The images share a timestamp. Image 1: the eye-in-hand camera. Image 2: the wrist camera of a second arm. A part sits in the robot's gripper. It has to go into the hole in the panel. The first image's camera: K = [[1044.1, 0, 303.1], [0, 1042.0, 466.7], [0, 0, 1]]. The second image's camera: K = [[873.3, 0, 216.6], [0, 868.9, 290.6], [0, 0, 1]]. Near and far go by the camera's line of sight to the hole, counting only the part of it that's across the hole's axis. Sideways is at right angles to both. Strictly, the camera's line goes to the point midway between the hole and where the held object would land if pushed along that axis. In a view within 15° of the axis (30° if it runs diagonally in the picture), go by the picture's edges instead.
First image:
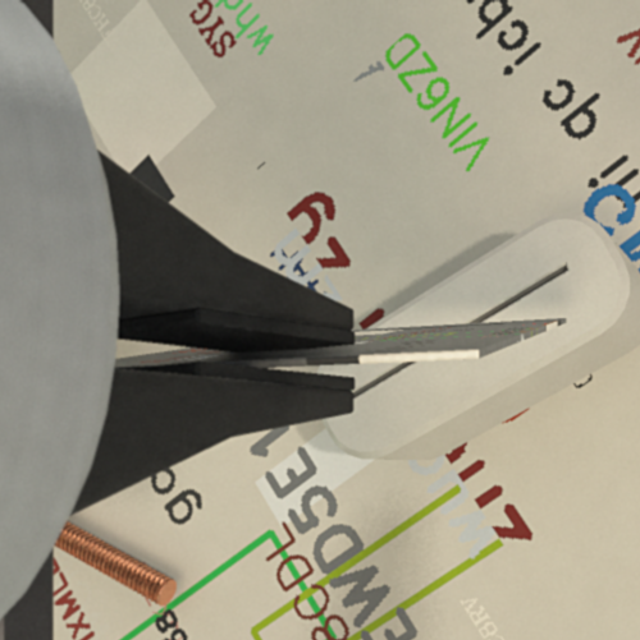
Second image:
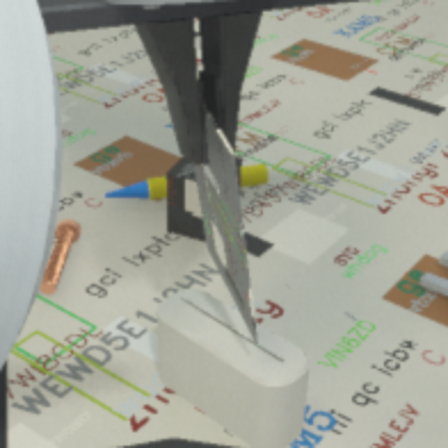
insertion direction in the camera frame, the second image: [-0.02, 0.79, 0.61]
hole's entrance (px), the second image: (229,327)
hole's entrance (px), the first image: (446,339)

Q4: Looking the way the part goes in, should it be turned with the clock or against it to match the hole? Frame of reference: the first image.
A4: Against it

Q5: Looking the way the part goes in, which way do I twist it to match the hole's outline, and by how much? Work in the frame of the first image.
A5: Counterclockwise, 27.6°

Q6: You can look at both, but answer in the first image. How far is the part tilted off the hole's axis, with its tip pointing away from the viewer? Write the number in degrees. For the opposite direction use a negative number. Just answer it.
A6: 8.9
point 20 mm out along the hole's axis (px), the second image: (231,287)

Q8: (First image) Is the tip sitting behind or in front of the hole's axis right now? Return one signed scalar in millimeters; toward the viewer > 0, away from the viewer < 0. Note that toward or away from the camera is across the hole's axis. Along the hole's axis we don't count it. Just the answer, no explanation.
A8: 0
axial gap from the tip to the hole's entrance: 17 mm
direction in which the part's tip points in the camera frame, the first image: [0.34, -0.17, 0.93]
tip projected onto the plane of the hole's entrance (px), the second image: (230,327)

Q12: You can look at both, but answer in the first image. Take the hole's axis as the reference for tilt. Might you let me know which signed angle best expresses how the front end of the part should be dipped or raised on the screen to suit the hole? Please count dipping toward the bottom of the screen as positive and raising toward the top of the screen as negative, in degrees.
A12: +7.1°

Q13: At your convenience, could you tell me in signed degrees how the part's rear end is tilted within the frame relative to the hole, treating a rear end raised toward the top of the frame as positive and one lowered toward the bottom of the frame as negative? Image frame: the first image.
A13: -7.1°
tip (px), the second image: (231,293)
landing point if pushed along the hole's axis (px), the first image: (447,338)

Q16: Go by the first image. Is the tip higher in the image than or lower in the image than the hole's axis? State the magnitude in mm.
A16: 0 mm
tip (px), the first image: (419,328)

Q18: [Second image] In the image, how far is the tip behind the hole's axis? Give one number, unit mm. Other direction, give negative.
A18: 0
